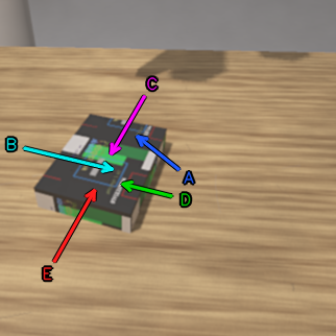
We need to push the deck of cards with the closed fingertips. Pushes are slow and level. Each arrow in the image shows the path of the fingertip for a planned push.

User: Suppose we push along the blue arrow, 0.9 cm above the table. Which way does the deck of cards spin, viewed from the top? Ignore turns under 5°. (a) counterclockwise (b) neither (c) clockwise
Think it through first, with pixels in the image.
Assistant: The push goes from (178, 169) to (137, 136).
In the image, it goes mostly left.
The center of mass is at (107, 164).
The push's line passes above the center of mass.
Pushing left, above the center of mass, turns it counterclockwise.
Answer: a
